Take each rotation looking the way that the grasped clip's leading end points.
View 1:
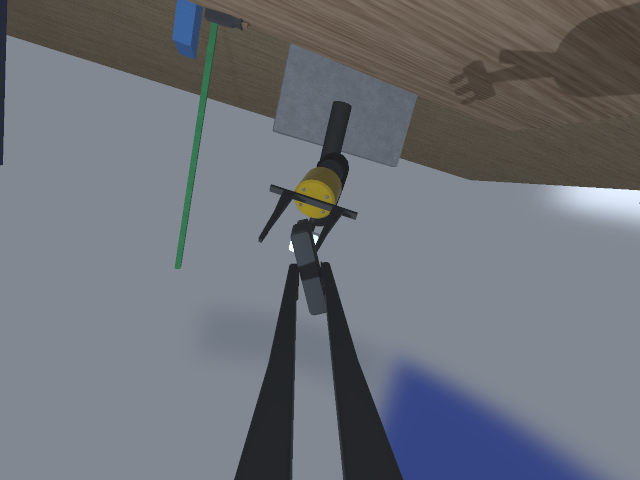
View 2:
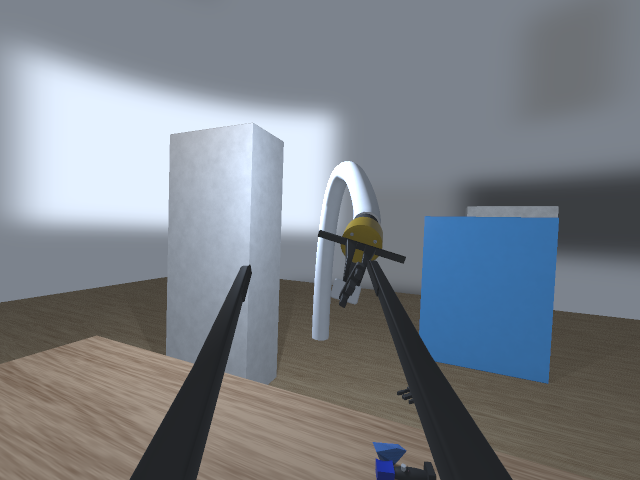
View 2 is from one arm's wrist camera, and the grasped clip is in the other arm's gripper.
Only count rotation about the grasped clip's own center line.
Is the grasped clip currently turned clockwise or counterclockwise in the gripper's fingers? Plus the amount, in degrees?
counterclockwise, 11°
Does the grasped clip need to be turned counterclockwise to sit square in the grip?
no
